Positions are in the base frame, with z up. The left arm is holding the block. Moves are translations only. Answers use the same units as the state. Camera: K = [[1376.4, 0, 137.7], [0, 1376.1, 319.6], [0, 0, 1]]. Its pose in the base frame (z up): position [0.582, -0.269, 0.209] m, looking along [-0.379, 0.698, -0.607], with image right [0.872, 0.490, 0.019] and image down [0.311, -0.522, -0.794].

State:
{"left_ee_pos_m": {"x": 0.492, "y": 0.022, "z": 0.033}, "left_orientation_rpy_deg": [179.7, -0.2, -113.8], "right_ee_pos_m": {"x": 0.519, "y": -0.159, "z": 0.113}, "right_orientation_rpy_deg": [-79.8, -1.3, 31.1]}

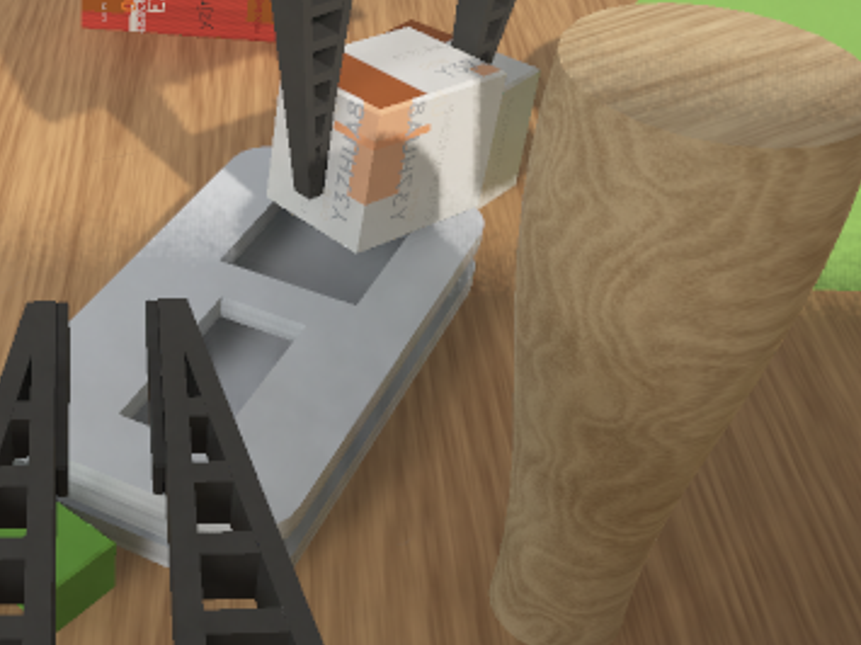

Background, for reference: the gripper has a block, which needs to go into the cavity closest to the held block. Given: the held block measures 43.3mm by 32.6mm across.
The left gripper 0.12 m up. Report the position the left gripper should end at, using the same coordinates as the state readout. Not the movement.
{"x": 0.492, "y": 0.022, "z": 0.153}
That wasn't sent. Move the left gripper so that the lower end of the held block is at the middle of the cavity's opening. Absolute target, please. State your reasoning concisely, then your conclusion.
Now at {"x": 0.492, "y": 0.022, "z": 0.033}
Move by {"x": -0.005, "y": -0.017, "z": -0.002}
x: 0.492 - 0.005 = 0.487
y: 0.022 - 0.017 = 0.005
z: 0.033 - 0.002 = 0.031
Answer: {"x": 0.487, "y": 0.005, "z": 0.031}
